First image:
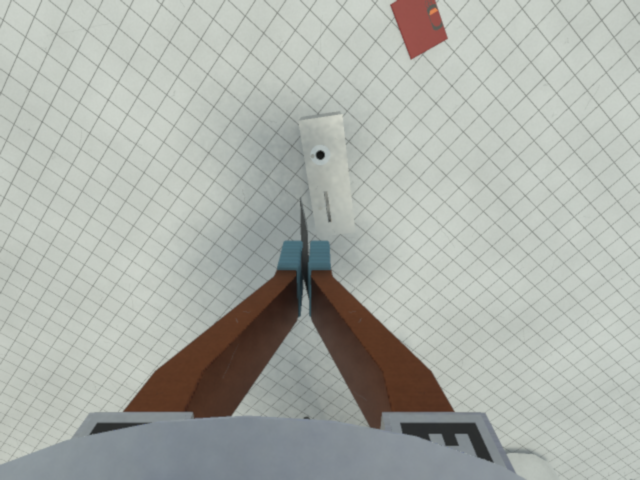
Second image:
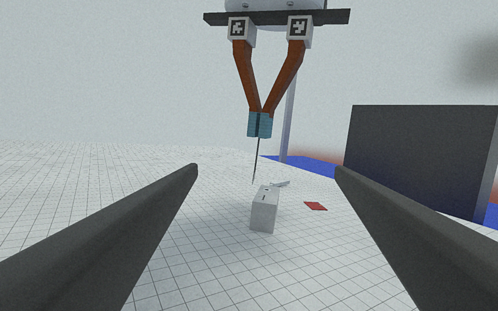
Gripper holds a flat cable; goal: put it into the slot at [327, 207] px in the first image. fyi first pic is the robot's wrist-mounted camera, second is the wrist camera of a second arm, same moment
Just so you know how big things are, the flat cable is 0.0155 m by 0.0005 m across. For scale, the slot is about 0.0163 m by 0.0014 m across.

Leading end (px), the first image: (303, 211)
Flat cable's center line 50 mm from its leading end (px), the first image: (305, 271)
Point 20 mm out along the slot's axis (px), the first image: (328, 220)
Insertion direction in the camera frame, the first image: [0.00, -0.40, 0.91]
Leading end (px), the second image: (253, 181)
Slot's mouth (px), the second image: (263, 197)
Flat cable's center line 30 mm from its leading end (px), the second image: (257, 150)
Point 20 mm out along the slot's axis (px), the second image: (266, 175)
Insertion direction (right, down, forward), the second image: [-0.10, 0.98, 0.14]
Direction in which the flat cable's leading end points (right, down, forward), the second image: [-0.12, 0.95, 0.27]
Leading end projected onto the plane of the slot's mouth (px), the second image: (251, 194)
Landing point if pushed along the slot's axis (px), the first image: (304, 204)
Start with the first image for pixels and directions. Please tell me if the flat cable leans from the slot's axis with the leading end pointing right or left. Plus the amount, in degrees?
Left, 4°
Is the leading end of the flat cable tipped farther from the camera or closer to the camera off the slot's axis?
Closer
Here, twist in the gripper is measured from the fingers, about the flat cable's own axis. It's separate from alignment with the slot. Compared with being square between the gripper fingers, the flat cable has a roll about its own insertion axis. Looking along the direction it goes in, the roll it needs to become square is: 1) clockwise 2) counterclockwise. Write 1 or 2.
1
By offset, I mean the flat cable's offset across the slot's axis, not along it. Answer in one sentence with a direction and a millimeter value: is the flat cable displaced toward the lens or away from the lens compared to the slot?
It is displaced 1 mm toward the lens.
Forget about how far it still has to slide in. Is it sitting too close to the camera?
Yes
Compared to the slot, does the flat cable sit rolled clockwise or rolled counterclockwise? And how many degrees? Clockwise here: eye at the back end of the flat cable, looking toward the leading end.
Counterclockwise, 2°
